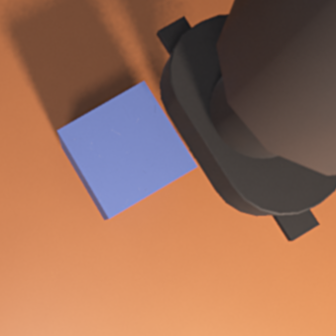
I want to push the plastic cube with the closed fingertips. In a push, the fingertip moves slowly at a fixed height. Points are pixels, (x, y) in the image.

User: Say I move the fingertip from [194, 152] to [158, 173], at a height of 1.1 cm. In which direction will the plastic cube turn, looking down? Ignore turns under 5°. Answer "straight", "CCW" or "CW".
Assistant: CW

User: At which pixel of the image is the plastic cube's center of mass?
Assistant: [122, 156]

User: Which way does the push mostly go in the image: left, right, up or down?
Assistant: left
